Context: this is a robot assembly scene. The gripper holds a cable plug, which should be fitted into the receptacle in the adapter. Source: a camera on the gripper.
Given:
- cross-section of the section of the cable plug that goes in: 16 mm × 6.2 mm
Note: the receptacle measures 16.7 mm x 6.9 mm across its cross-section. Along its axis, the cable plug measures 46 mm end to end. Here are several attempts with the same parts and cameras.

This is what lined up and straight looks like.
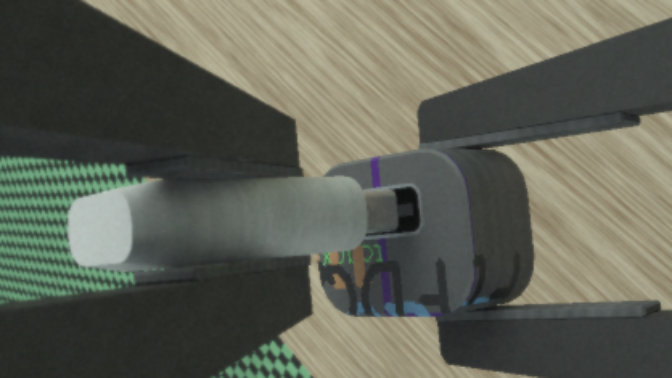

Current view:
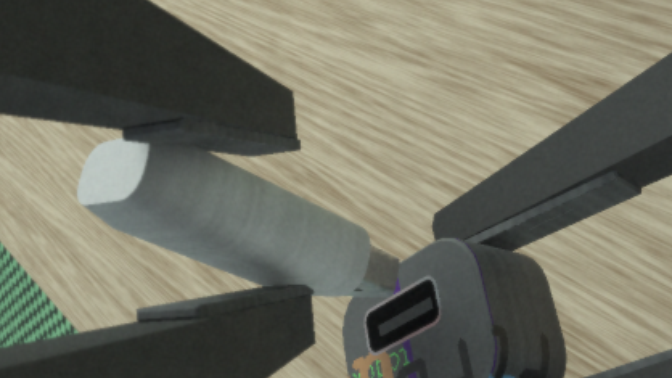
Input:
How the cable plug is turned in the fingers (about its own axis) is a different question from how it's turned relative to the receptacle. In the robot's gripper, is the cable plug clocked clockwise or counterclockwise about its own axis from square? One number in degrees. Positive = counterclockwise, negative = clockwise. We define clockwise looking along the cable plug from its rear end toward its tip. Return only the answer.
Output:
-2
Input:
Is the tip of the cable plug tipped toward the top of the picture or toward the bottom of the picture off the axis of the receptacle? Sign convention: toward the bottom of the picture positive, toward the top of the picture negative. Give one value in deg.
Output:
9
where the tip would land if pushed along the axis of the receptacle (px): [403, 285]
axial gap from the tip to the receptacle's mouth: 0.0091 m
